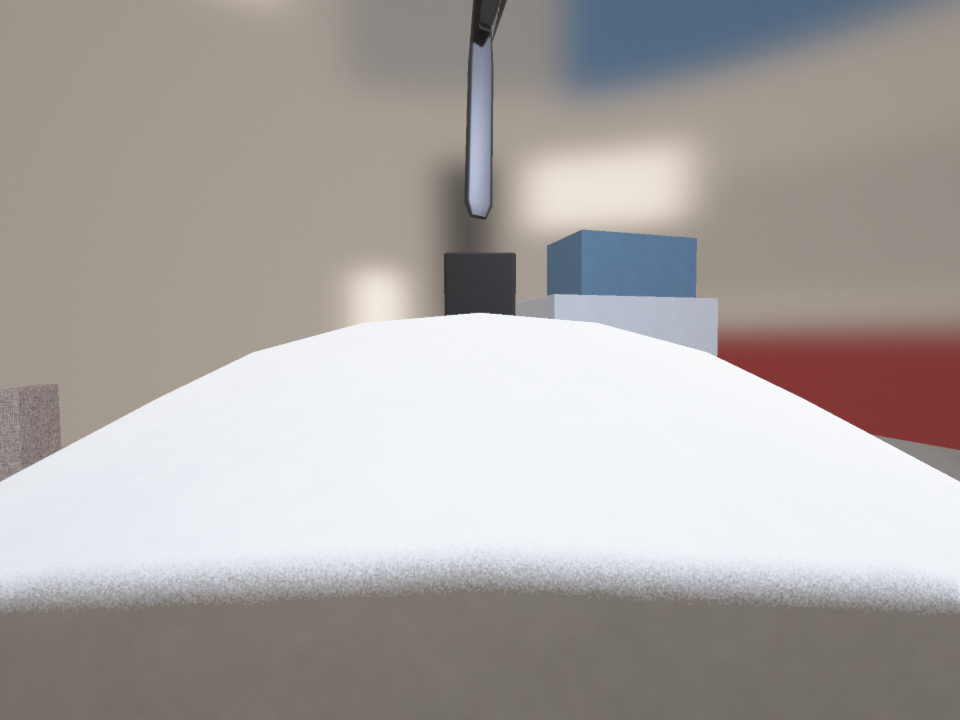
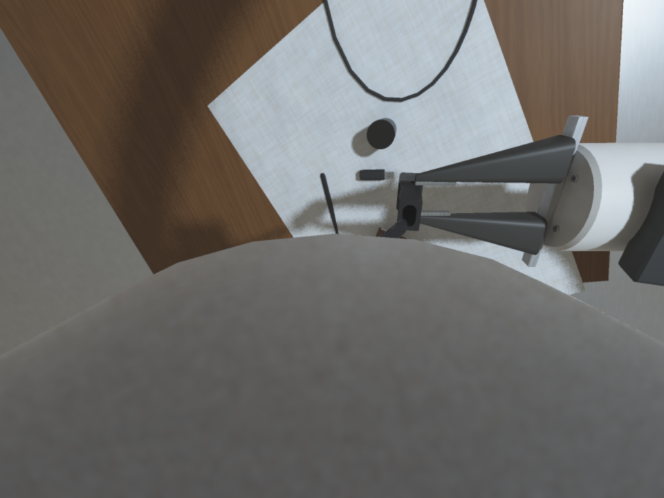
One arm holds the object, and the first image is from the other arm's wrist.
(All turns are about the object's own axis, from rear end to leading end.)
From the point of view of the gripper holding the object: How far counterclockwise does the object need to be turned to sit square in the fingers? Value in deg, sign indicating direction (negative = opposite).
-18.0

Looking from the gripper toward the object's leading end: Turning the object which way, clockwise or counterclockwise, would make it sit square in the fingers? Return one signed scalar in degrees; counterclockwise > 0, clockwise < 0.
-18.0

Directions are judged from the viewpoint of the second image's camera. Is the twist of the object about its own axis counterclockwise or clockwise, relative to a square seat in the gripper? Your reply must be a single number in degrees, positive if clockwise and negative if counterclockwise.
-18.0
